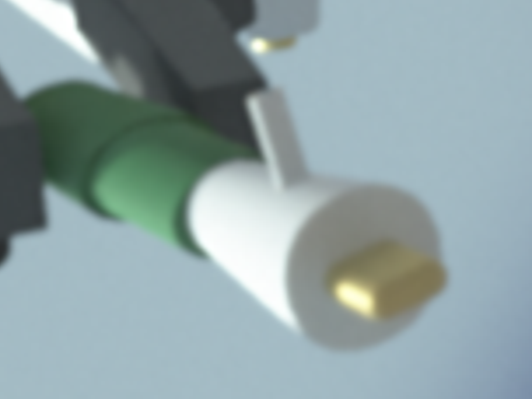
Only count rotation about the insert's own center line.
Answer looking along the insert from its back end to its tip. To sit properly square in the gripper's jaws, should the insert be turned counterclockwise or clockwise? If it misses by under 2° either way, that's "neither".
Counterclockwise
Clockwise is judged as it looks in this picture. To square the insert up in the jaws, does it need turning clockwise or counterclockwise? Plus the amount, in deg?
11° clockwise
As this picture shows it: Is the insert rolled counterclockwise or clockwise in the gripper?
Counterclockwise
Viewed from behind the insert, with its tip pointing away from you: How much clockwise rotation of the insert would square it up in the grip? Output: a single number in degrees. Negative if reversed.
-11
